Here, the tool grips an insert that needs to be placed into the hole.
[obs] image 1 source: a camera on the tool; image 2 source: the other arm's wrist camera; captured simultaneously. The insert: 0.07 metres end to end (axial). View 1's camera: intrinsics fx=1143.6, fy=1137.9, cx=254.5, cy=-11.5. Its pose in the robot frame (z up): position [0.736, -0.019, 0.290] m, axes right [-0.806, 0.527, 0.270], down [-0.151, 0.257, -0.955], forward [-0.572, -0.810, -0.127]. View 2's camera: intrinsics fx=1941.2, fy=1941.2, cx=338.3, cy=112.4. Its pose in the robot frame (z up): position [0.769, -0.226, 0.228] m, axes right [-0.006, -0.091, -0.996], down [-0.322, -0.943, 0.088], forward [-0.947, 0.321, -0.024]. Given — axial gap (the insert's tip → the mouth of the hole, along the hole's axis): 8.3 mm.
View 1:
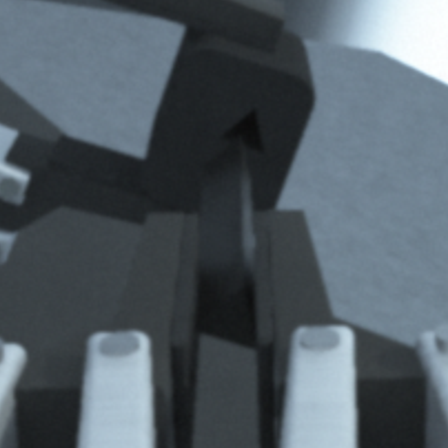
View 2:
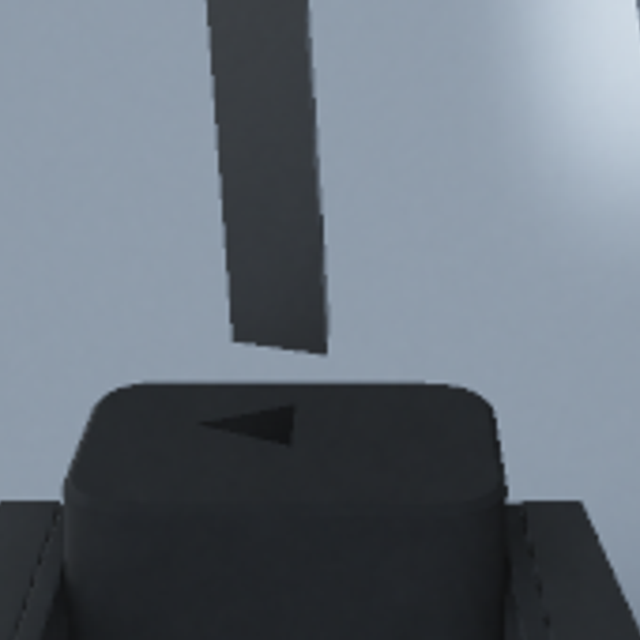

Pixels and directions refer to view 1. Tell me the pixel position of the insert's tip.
(231,159)
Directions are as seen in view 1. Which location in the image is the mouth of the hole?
(245,133)
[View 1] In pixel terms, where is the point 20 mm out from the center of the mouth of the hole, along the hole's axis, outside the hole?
(246,170)
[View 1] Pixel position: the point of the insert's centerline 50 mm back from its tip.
(231,262)
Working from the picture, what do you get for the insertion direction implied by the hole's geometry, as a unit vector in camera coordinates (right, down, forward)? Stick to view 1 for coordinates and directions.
[-0.01, -0.22, 0.98]
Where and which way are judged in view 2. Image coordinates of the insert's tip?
(296,338)
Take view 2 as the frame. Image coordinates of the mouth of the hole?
(260,424)
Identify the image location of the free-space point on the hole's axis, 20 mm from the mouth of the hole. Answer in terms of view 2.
(258,197)
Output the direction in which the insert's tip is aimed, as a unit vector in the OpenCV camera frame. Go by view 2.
[0.06, 0.97, 0.22]
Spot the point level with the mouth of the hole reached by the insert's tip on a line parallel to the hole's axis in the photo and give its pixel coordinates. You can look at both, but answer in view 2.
(296,432)
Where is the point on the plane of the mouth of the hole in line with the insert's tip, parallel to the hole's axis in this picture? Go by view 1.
(232,144)
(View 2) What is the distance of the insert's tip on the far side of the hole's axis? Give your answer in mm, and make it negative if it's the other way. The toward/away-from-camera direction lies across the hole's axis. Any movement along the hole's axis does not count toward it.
-2
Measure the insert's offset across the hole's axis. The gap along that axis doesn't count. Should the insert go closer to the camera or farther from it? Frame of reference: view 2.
Farther
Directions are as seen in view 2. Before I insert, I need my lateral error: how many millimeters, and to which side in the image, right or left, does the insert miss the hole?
3 mm, right
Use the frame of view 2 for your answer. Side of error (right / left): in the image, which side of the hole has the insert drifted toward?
Right
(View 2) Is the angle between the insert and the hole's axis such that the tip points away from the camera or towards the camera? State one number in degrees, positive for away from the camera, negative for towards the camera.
1
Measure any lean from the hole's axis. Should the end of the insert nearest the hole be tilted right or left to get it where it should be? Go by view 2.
left
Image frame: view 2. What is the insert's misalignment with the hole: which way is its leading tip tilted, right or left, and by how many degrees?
Right, 3 degrees
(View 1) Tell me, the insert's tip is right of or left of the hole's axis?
Left
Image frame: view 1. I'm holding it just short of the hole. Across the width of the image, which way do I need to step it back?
To the right.
